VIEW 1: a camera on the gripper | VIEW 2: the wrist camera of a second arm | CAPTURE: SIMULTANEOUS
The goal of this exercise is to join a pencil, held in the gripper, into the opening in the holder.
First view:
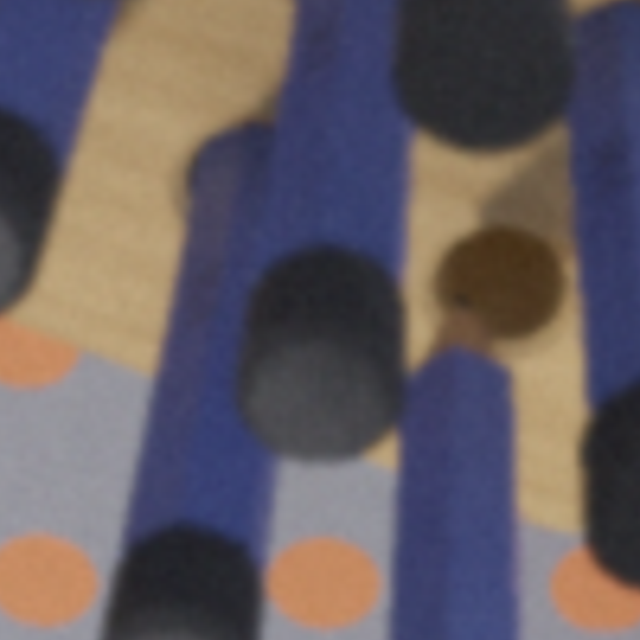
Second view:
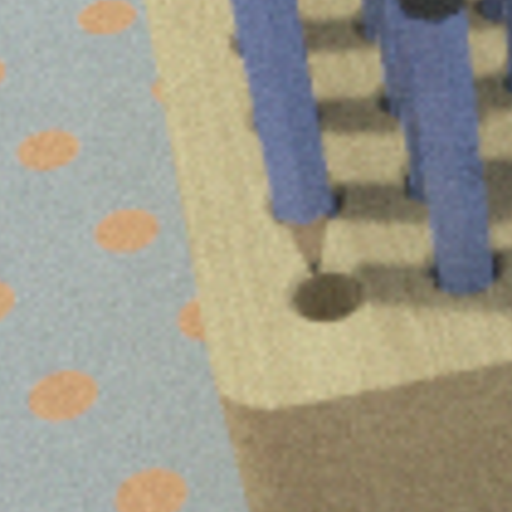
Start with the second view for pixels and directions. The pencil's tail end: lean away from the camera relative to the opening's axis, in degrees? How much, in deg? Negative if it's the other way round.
0
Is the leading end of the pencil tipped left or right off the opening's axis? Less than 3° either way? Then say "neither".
neither
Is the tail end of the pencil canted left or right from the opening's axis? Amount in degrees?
0°
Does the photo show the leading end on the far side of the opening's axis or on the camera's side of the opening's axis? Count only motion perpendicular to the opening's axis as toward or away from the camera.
Far side
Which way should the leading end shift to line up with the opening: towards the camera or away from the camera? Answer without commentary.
Towards
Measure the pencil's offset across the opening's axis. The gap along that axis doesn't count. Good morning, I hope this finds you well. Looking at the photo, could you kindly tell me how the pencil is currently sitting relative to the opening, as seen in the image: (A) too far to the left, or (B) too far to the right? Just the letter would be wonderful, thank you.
A
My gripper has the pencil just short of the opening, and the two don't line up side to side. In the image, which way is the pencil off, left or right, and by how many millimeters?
Left, 1.1 mm
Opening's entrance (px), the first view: [500, 291]
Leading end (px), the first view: [461, 300]
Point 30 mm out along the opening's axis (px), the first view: [502, 517]
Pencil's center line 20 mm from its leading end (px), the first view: [459, 446]
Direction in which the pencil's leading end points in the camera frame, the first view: [-0.01, -0.48, 0.88]
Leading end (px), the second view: [315, 272]
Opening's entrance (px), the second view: [327, 291]
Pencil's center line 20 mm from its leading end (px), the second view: [295, 171]
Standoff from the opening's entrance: 1.7 mm
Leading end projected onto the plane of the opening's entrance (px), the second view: [317, 280]
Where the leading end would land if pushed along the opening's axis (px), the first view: [461, 289]
